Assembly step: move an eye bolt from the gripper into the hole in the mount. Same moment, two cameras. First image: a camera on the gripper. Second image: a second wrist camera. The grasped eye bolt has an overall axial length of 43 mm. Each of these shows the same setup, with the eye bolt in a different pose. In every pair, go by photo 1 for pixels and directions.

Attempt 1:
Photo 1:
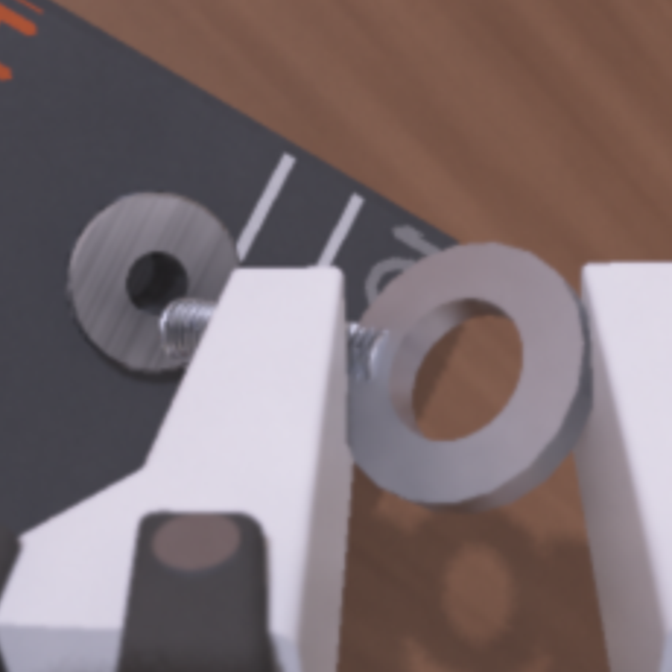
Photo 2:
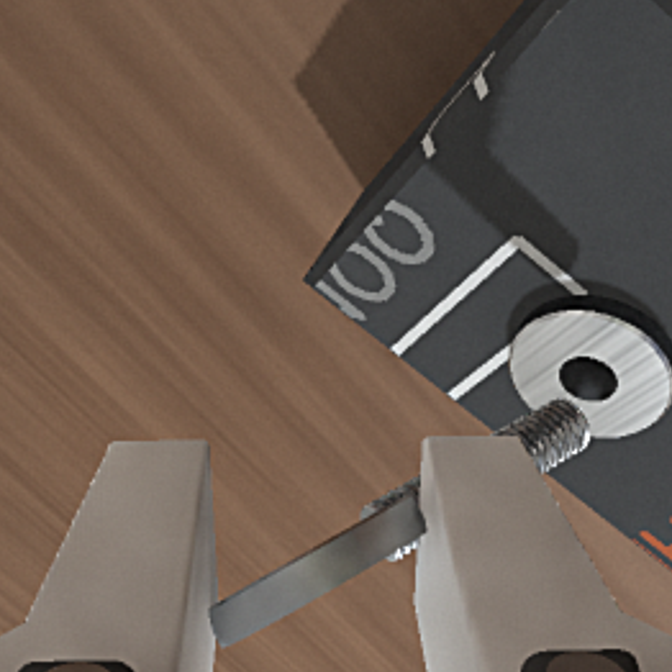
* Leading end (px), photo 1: (180, 328)

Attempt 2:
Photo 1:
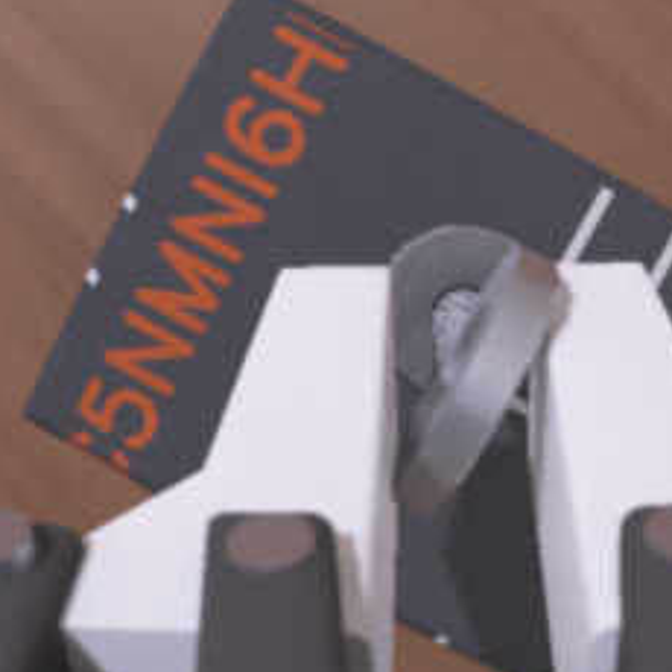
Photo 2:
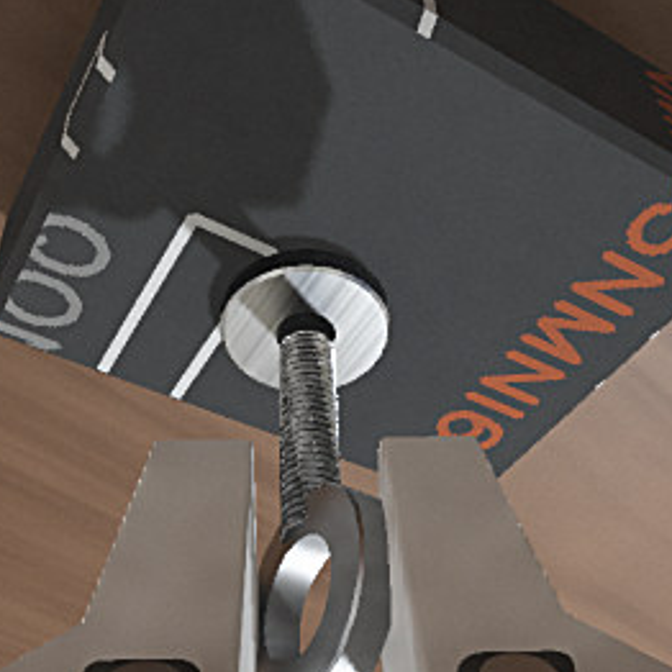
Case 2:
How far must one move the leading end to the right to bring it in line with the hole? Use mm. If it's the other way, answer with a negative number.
0.0
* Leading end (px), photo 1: (462, 318)

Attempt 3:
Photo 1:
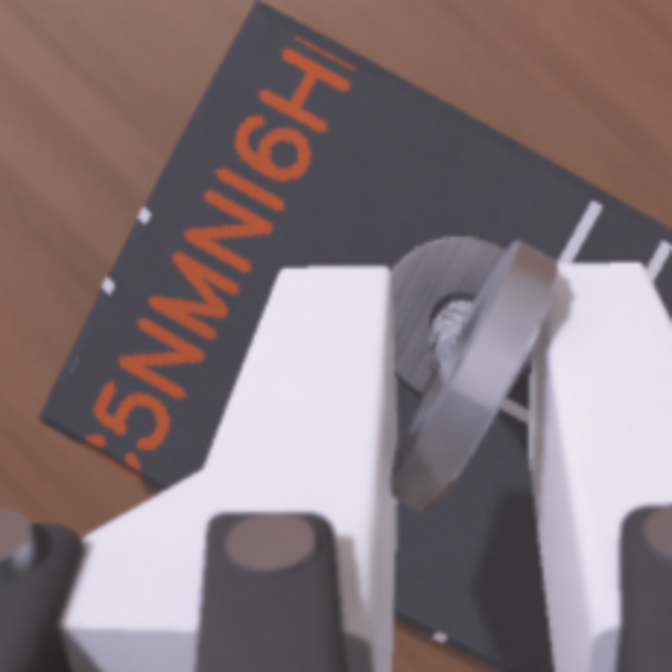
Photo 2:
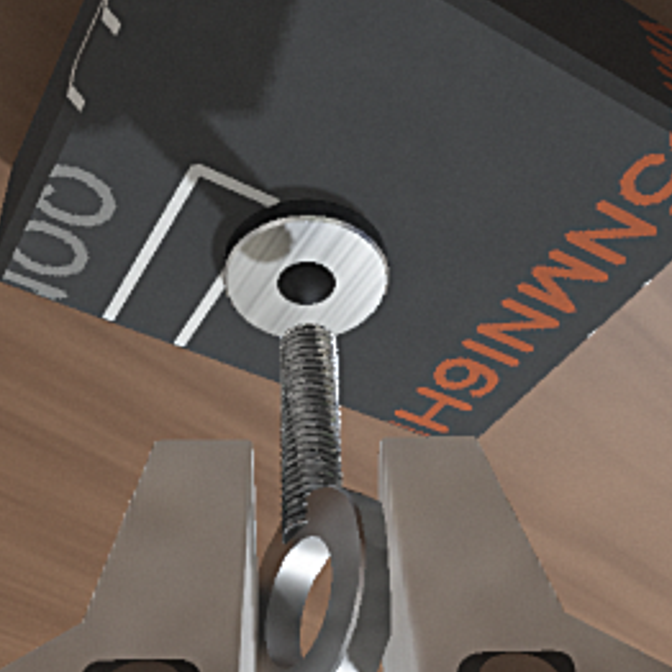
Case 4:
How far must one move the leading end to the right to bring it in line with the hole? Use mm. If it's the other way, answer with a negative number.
0.0
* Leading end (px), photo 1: (461, 329)

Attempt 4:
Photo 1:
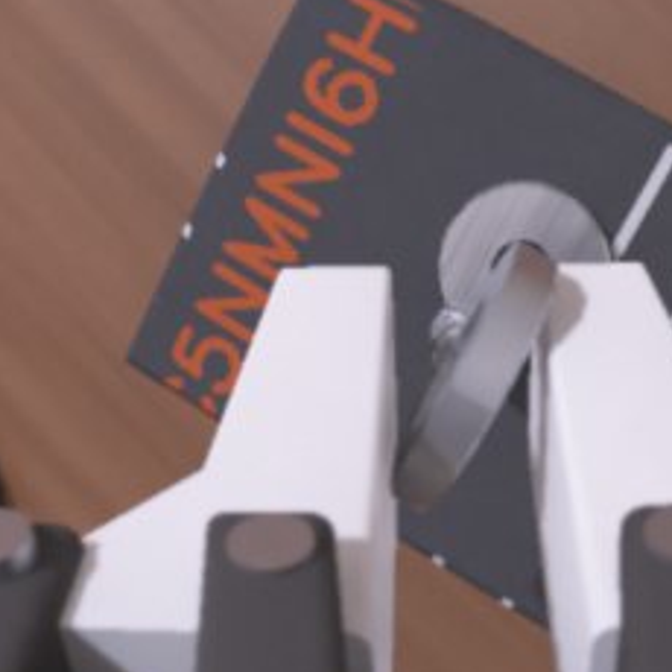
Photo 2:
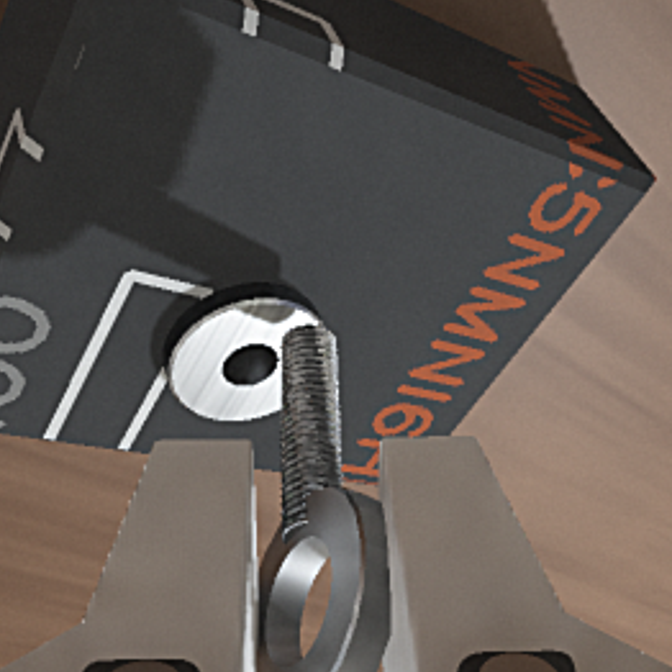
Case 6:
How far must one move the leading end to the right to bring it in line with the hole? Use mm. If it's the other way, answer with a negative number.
5.5
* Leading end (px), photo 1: (461, 329)

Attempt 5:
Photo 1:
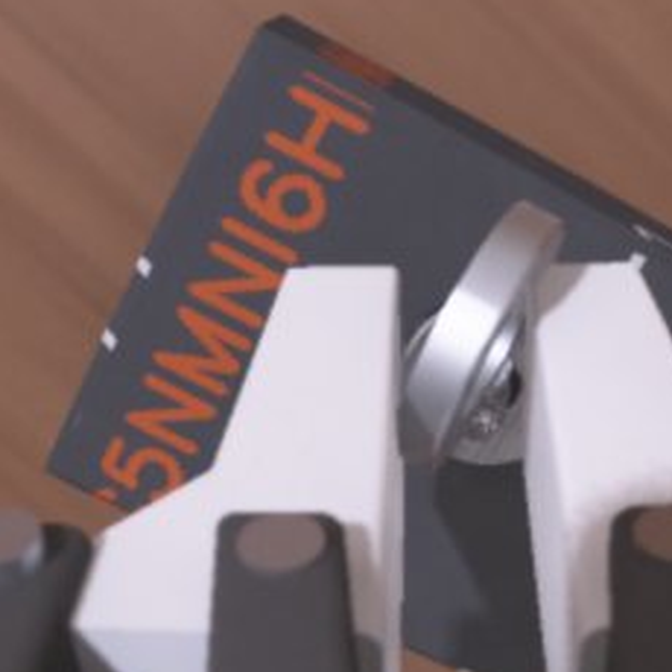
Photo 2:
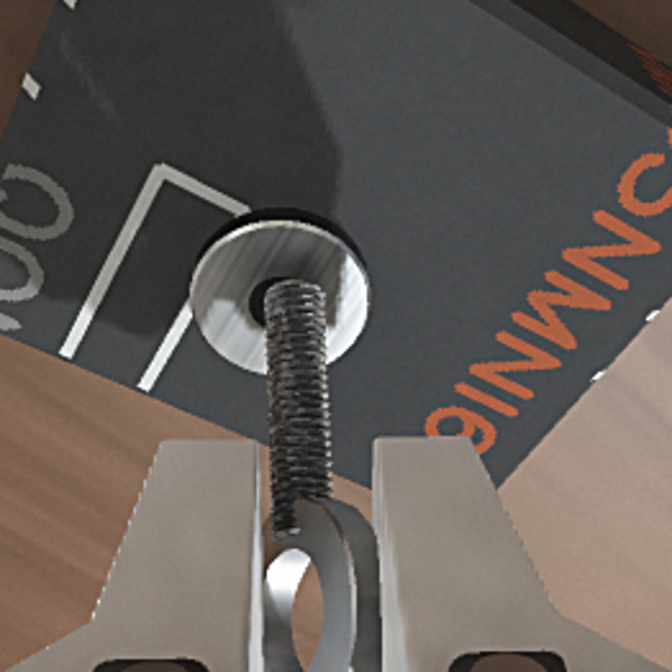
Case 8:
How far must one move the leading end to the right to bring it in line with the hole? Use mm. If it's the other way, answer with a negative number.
1.6
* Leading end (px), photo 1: (476, 413)
